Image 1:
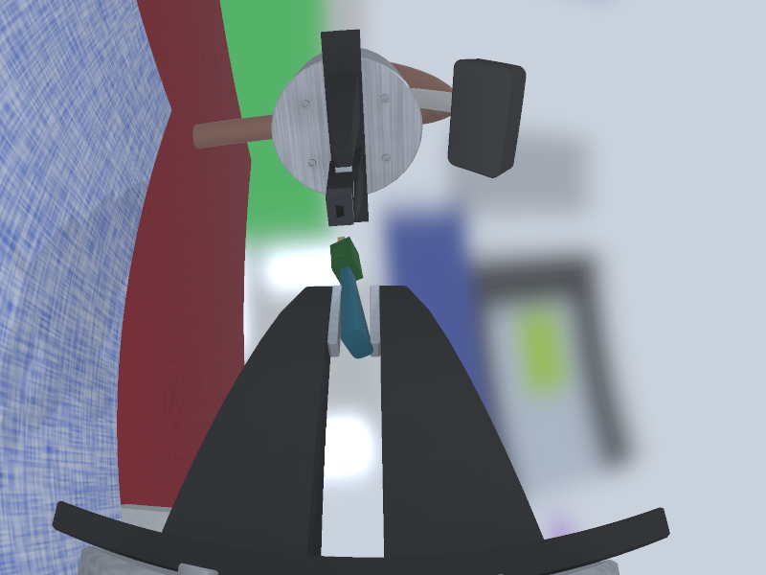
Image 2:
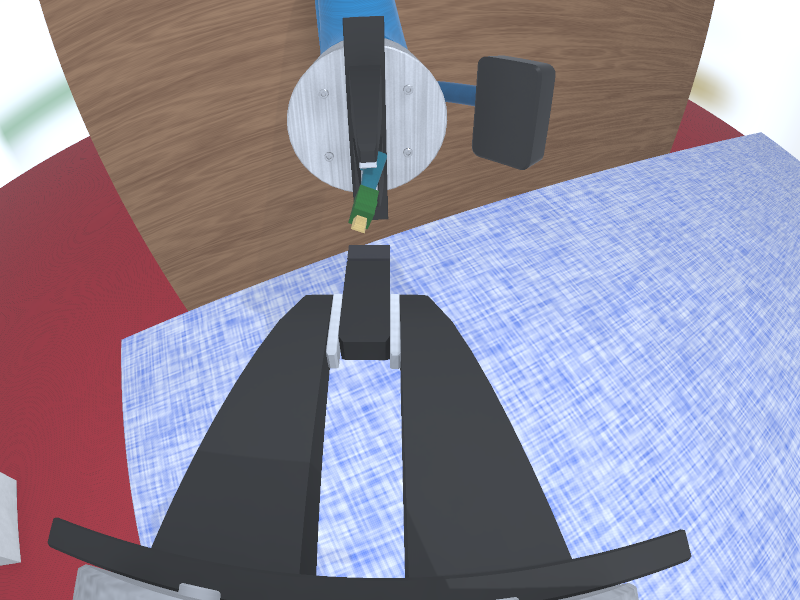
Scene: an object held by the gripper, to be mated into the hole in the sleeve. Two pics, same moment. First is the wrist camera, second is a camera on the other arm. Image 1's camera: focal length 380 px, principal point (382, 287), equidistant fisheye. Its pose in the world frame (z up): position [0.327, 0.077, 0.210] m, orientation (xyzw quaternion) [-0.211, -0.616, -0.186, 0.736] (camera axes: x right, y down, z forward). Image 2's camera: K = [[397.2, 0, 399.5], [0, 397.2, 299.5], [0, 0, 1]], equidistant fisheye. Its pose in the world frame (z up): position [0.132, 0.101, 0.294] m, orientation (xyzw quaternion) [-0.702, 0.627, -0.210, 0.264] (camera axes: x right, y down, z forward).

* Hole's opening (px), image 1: (339, 211)
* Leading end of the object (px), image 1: (343, 241)
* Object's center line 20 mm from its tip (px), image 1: (348, 277)
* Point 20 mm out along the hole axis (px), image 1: (338, 245)
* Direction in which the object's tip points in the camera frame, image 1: [-0.15, -0.58, 0.80]
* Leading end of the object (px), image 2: (358, 228)
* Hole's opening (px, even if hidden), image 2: (369, 257)
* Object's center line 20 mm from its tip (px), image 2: (367, 191)
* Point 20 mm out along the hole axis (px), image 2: (372, 217)
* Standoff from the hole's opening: 0.0123 m
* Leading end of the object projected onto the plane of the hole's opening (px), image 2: (356, 254)
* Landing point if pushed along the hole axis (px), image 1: (343, 220)
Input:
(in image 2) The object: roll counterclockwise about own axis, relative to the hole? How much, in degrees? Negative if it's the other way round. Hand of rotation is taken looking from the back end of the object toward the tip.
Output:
21
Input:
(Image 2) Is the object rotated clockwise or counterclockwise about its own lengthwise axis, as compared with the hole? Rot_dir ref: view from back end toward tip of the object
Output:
Counterclockwise
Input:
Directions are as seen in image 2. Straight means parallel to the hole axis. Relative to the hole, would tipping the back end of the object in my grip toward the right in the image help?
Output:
No
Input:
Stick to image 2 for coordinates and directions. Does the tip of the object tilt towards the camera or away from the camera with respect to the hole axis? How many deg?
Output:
5 degrees away
